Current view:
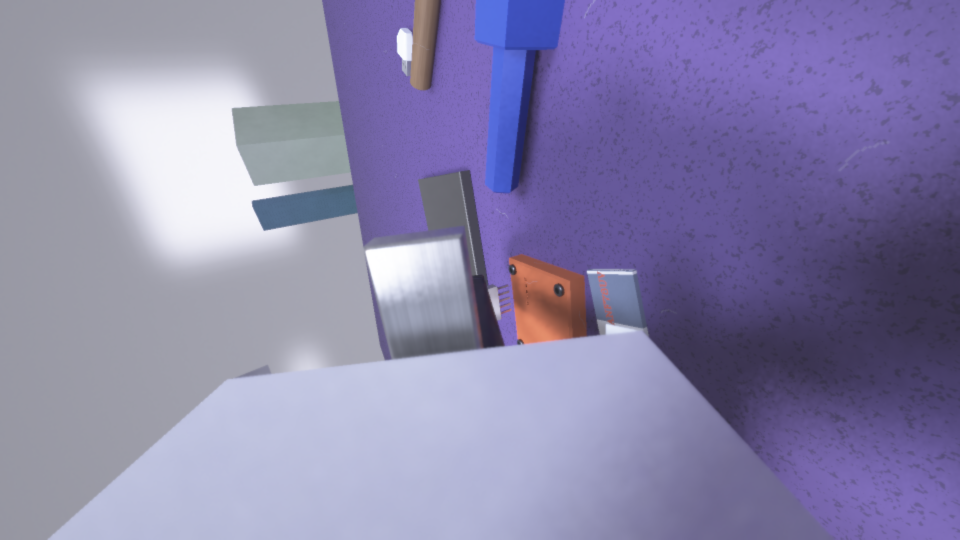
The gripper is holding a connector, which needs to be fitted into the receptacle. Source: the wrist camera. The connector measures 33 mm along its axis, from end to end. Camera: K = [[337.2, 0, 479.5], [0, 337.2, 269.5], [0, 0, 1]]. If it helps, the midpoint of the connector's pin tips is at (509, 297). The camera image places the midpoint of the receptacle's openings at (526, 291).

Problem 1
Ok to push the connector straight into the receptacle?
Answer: Yes. It's lined up and straight, so guide it straight in.
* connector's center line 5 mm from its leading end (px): (501, 300)
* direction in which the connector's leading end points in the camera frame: [0.88, -0.26, 0.39]
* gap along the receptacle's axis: 10.8 mm
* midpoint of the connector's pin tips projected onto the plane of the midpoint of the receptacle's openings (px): (526, 291)
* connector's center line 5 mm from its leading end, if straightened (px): (501, 300)
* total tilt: 0°
